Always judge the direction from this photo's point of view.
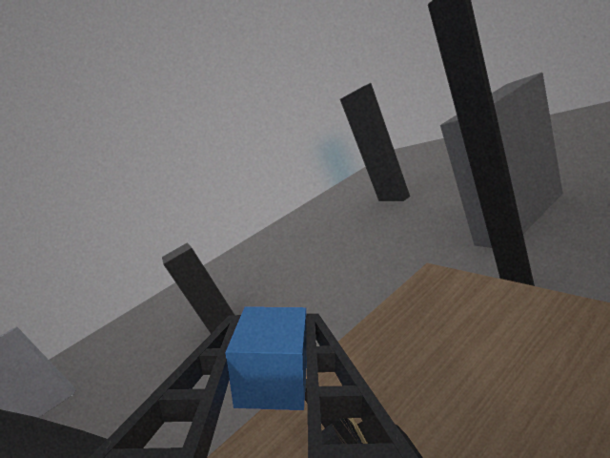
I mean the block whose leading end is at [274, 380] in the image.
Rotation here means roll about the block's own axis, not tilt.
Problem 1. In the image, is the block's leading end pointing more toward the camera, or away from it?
away

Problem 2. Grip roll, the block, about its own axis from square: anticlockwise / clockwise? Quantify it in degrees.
clockwise, 3°

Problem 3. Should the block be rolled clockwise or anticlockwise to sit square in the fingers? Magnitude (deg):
anticlockwise, 3°
